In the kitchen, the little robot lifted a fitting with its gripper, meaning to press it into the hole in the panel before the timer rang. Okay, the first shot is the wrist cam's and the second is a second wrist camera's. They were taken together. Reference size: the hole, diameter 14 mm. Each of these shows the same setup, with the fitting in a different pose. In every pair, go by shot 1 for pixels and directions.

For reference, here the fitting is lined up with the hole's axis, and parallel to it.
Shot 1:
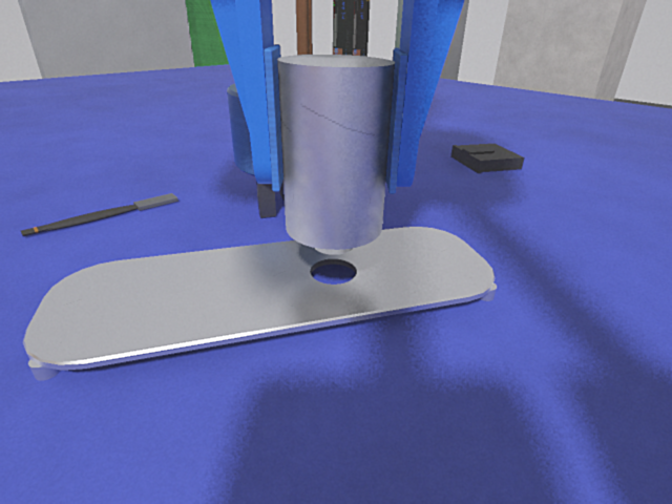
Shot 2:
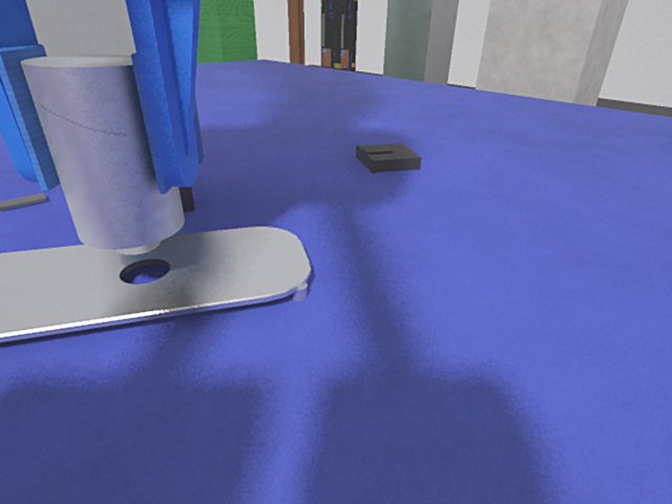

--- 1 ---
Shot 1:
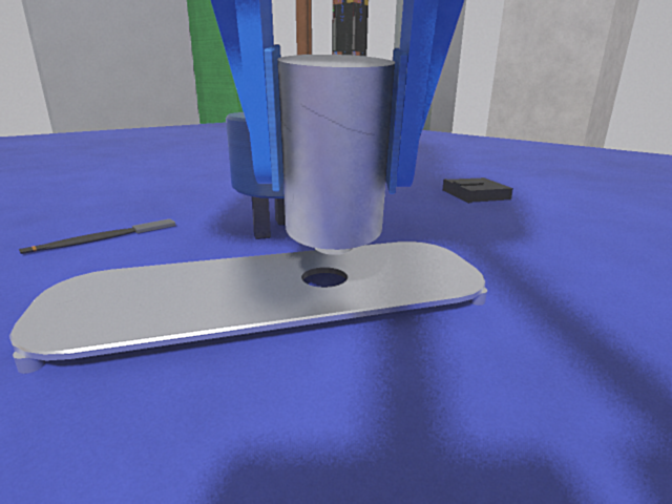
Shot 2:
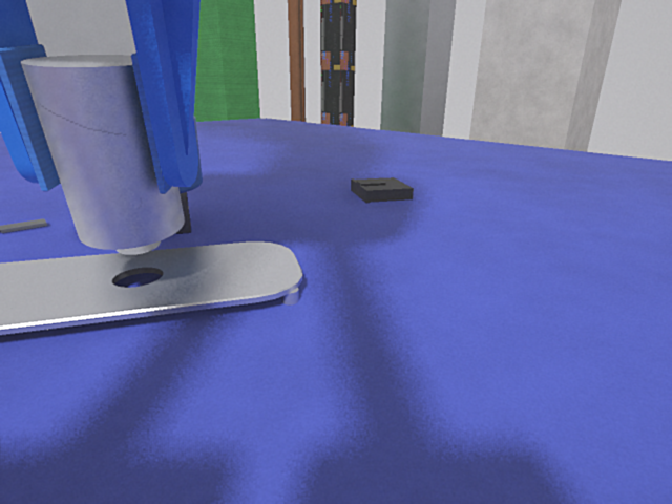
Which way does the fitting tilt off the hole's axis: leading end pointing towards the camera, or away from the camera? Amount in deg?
8 degrees away
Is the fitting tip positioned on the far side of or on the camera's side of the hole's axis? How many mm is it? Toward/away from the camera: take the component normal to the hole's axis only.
1.7 mm to the camera's side
